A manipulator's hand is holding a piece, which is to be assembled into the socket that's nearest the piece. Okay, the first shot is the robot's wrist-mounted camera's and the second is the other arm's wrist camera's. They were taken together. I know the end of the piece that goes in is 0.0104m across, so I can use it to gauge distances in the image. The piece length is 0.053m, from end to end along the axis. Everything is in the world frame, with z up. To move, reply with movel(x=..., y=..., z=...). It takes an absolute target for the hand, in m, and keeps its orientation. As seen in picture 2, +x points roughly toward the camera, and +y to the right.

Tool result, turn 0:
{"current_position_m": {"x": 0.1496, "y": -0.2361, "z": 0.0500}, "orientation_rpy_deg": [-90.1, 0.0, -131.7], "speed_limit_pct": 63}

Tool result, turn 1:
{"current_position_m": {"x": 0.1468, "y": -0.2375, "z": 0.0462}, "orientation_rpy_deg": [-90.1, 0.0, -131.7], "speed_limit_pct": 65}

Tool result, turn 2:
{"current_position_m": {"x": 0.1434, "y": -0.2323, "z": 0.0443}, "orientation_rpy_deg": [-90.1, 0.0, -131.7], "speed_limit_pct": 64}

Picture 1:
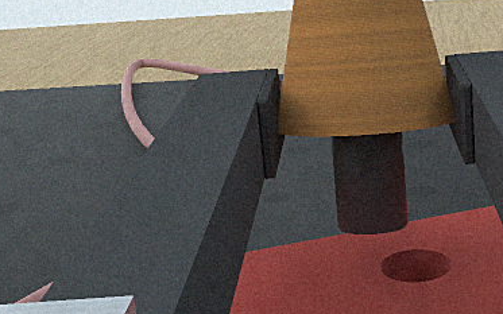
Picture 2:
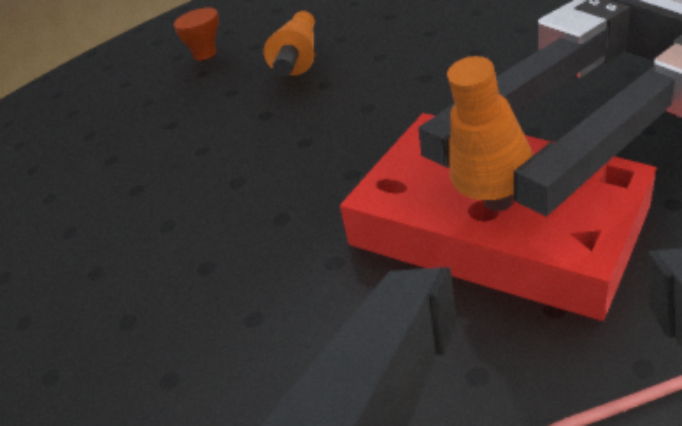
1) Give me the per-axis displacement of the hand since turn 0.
{"x": -0.0062, "y": 0.0038, "z": -0.0057}
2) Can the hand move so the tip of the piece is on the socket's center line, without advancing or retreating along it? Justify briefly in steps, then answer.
Now at {"x": 0.1434, "y": -0.2323, "z": 0.0443}
Move by {"x": -0.0033, "y": -0.0050, "z": 0.0000}
x: 0.1434 - 0.0033 = 0.1401
y: -0.2323 - 0.0050 = -0.2373
z: 0.0443 + 0.0000 = 0.0443
Answer: movel(x=0.1401, y=-0.2373, z=0.0443)
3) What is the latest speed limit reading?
64%
